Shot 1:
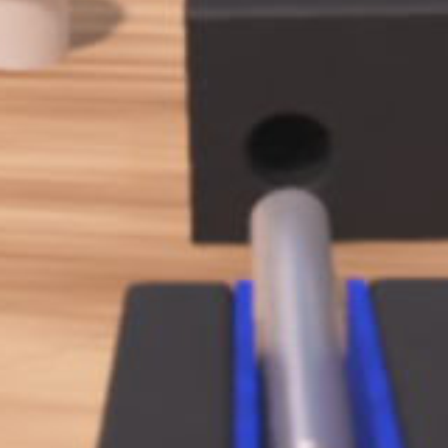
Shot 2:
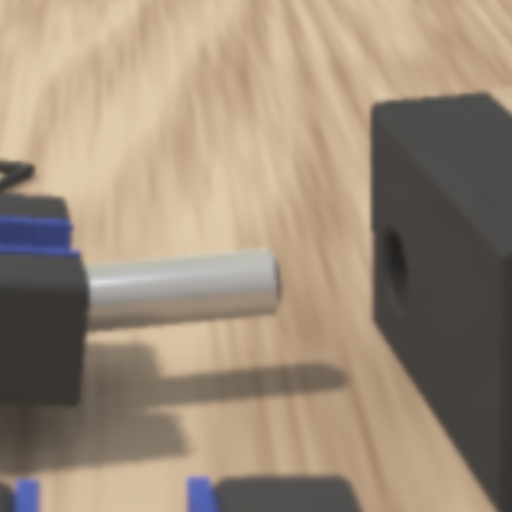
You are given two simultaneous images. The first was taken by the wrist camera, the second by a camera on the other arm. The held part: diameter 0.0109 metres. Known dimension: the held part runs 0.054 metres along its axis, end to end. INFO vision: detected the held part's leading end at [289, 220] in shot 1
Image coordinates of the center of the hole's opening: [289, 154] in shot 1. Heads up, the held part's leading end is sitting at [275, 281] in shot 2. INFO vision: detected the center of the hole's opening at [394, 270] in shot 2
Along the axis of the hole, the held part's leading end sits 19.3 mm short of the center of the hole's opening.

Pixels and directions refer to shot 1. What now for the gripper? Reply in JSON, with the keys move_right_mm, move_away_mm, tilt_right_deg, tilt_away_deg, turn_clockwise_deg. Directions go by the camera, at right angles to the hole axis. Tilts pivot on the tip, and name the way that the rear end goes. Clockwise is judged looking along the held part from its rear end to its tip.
{"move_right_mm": 0.8, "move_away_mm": -0.2, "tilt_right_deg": 0, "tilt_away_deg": 0, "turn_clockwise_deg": 0}
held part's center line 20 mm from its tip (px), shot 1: [295, 301]
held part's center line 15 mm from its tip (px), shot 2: [183, 290]
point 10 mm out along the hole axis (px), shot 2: [333, 276]
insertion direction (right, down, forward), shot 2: [0.99, -0.09, 0.07]
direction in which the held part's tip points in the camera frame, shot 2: [0.99, -0.09, 0.07]
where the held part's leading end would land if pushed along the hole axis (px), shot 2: [393, 270]
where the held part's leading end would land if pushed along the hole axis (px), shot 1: [284, 155]
